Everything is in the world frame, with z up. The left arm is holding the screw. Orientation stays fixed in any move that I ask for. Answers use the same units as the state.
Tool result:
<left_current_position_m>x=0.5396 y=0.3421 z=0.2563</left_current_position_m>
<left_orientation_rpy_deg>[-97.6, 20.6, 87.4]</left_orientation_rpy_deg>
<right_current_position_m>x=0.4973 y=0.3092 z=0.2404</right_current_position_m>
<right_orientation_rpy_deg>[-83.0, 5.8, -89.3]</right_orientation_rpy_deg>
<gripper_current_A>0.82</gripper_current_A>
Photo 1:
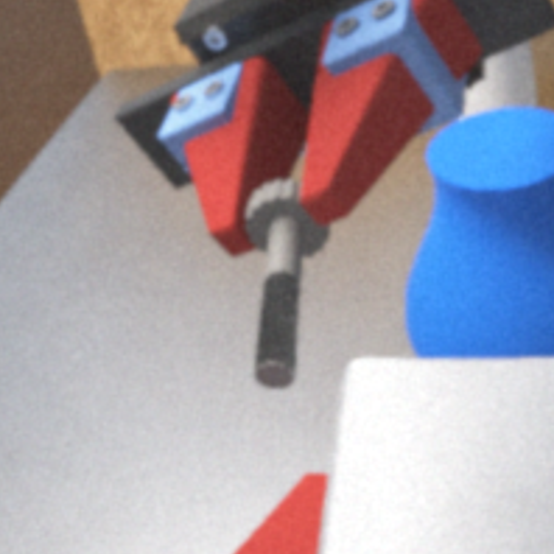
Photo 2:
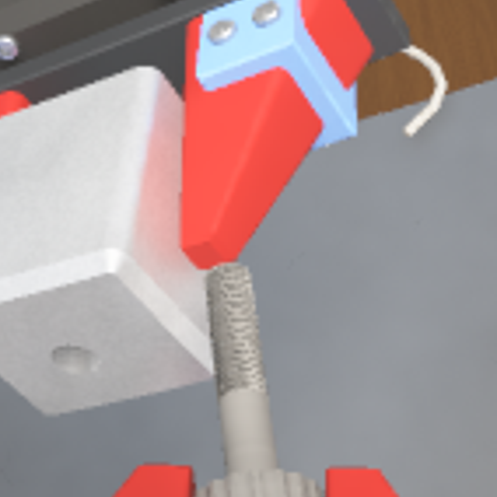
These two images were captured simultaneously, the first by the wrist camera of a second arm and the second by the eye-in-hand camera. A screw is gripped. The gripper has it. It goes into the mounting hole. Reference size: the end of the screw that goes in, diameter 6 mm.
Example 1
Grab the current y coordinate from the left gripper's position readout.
0.3421 m
